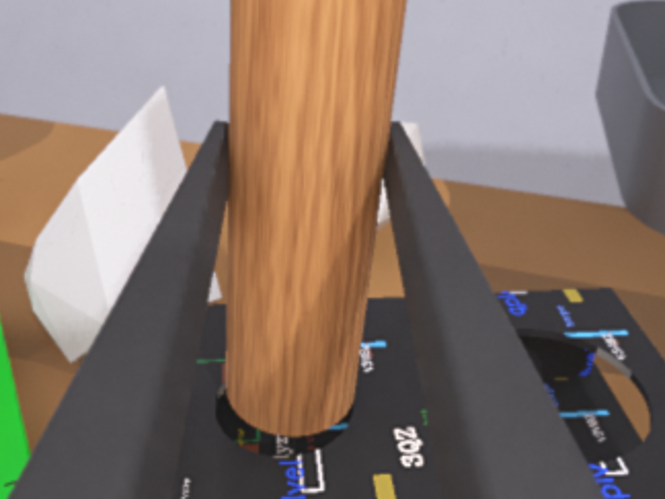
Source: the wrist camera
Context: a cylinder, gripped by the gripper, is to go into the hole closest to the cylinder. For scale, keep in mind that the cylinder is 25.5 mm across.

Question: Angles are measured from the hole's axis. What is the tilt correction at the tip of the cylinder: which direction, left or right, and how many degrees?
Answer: Right, 3°
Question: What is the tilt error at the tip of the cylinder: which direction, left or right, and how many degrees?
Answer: Left, 3°
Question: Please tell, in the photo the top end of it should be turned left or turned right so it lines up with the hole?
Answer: left
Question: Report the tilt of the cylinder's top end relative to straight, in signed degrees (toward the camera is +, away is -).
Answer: +4°
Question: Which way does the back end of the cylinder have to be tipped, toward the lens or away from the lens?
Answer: Away from the lens
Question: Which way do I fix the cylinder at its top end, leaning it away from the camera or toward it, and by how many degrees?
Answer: Away from the camera, 4°
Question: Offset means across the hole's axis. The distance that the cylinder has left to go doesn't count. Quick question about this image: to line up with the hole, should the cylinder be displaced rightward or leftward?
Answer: It should be displaced leftward.
